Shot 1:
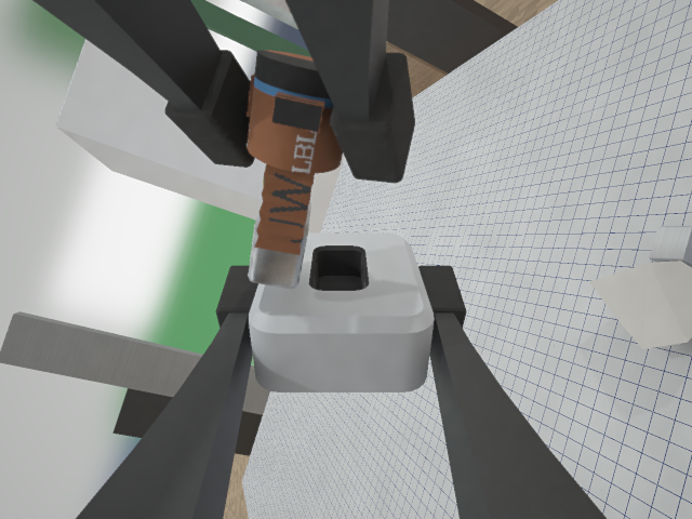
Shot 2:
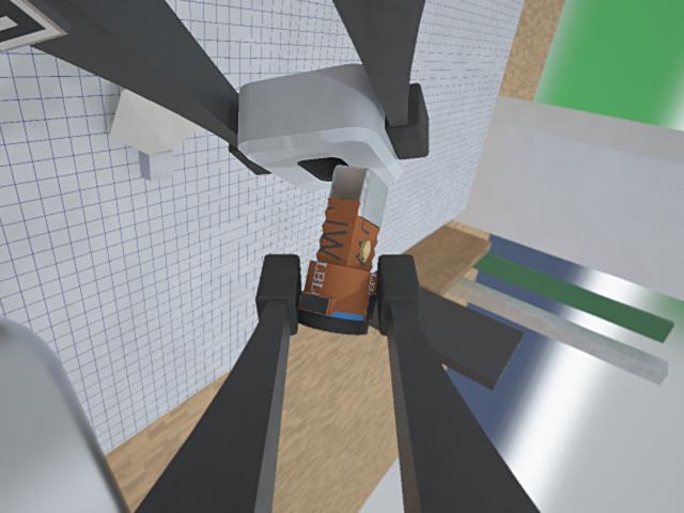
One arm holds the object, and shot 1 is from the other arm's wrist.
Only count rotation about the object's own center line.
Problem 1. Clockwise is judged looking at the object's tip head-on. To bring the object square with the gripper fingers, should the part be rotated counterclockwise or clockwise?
counterclockwise
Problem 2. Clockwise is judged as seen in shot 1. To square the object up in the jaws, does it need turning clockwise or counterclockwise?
clockwise
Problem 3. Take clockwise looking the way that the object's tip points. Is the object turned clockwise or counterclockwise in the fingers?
counterclockwise
